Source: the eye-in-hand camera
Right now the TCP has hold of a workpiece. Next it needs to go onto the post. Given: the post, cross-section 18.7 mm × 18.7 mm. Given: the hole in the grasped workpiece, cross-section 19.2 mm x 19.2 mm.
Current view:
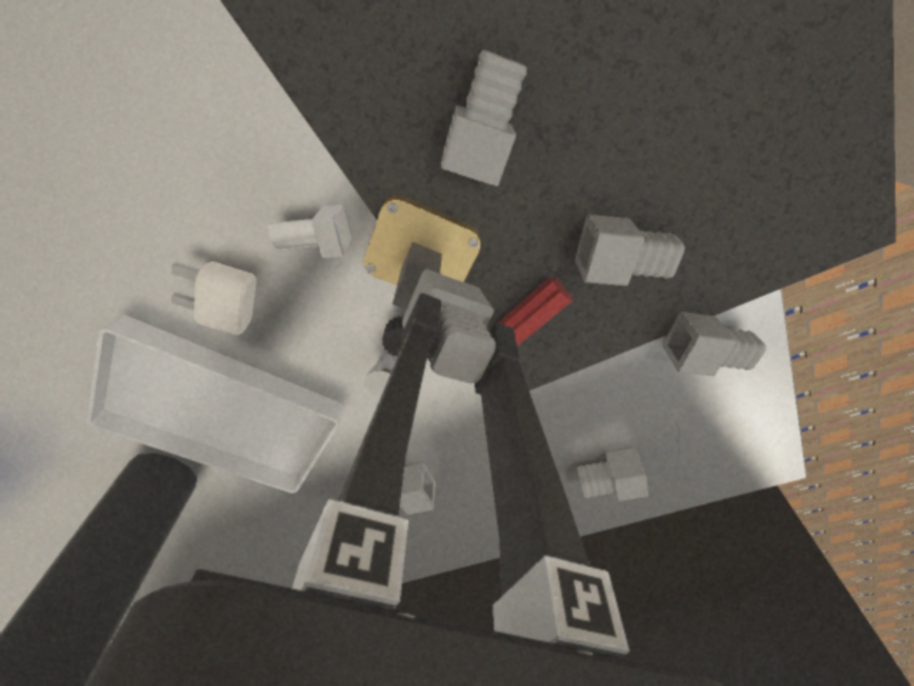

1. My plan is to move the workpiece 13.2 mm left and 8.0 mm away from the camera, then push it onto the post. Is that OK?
Not yet. Swing the workpiece's back end 12° left and 9° away from the camera, pivoting on its leading end. Then make that move, and guide it straight on.

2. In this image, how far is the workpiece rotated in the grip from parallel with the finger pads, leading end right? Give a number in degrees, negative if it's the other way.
-9

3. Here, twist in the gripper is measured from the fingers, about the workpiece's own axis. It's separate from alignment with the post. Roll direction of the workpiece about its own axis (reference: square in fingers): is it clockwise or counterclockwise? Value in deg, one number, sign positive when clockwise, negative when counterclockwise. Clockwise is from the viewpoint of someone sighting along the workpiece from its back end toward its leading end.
0

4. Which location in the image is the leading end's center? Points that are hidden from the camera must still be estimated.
(441, 306)

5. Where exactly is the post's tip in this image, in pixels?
(415, 296)

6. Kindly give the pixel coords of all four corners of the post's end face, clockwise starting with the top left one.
(404, 275), (438, 288), (425, 317), (391, 304)

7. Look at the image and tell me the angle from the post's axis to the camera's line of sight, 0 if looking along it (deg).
31

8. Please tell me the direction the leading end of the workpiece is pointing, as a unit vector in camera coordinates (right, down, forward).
[-0.21, -0.47, 0.86]

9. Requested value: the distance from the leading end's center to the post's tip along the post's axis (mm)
18.5

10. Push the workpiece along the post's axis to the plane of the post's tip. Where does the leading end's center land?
(442, 286)

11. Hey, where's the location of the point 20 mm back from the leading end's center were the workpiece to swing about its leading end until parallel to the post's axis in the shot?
(439, 330)
